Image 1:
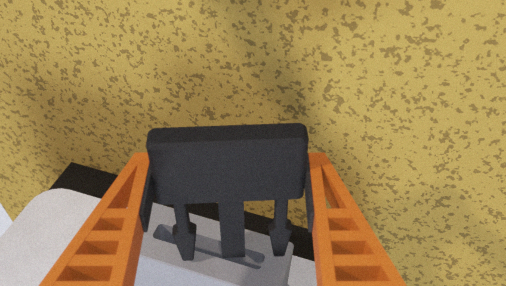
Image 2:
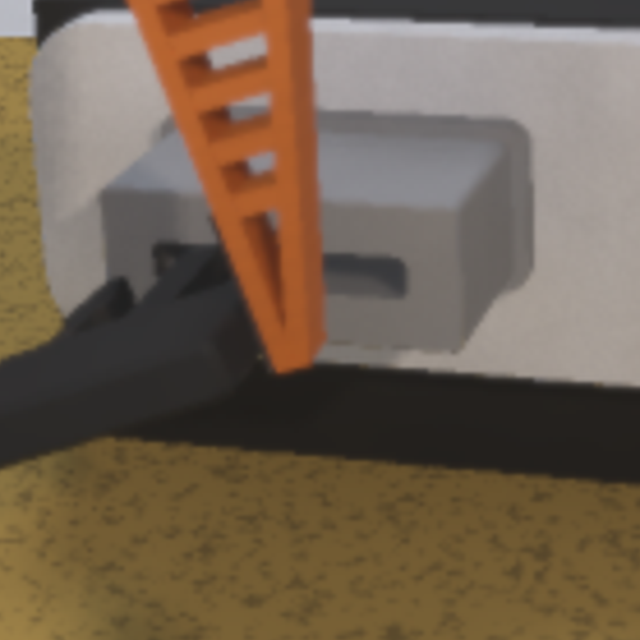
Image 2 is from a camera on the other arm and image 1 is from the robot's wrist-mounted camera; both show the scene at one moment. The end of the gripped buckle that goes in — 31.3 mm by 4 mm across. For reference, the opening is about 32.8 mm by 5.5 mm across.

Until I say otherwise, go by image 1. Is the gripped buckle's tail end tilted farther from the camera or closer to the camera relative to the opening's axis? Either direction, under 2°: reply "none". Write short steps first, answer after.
If it were straight, the gripped buckle would be seen about 34° from end-on
It's seen about 35° from end-on
Its tail end leans 35 - 34 = 1° farther from the camera, so its leading end points closer to the camera
Answer: none
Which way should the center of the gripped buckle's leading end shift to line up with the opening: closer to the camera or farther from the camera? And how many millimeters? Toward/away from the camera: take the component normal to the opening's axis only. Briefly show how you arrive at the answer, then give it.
Image 1: leading end at [233, 252], opening at [208, 245]
Image 2: leading end at [208, 263], opening at [278, 270]
Let g be the gap along the axis, d the offset away from image 1's camera, and s the offset to the right in image 1
s ≈ 7.1 mm
In image 1 it looks -2.1 mm out along the axis: 0.57 g + 0.82 d - 0.03 s = -2.1
In image 2 it looks -6.8 mm across the axis (right is positive): 0.89 d - 0.45 s = -6.8
Solving: g = 2.5 mm, d = -4.1 mm
Answer: farther, 4.1 mm
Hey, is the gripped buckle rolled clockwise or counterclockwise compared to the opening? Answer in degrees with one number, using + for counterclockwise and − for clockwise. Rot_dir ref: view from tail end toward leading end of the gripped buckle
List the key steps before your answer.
Across its leading end, its midline runs from [182, 254] to [284, 250]
Matched to the opening, that would run from [186, 239] to [282, 265]
So it's rolled about 21° counterclockwise
Answer: 21
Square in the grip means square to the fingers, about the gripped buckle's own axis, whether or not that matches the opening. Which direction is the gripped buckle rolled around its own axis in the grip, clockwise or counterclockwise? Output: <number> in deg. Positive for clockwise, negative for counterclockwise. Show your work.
Across its leading end, its midline runs from [182, 254] to [284, 250]
Square in the fingers, that would run from [182, 252] to [284, 252]
So it's rolled about 3° counterclockwise
Answer: -3
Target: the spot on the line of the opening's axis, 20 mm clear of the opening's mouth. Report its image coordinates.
[206, 200]
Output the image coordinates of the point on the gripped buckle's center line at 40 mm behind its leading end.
[228, 148]
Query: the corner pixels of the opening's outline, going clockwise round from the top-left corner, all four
[159, 222], [266, 254], [260, 270], [151, 237]
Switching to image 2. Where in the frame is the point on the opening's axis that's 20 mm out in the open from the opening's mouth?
[220, 332]
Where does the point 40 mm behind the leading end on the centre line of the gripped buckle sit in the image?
[90, 398]
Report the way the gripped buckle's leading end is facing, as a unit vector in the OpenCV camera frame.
[0.22, -0.30, 0.93]
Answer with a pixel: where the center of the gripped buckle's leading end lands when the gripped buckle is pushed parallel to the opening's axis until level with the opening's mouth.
[215, 256]
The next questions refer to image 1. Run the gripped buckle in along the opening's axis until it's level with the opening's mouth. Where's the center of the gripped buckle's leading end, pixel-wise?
[233, 257]
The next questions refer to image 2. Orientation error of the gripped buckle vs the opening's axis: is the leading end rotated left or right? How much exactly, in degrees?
left, 3°
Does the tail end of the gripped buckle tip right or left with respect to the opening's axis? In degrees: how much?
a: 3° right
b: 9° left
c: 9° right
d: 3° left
a
